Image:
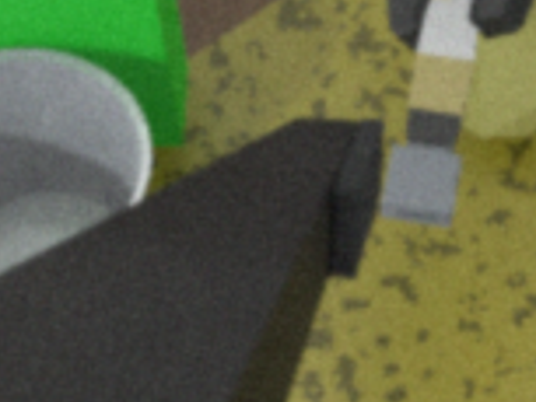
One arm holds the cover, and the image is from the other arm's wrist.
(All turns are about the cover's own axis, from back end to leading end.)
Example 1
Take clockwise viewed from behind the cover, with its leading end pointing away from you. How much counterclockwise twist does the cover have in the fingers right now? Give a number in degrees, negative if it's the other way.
32
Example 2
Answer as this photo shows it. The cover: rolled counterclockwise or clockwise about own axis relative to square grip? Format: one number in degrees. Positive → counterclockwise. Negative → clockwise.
-32
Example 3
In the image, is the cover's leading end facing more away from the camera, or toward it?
toward
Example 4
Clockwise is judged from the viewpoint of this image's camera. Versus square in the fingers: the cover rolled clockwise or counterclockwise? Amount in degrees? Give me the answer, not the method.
32° clockwise
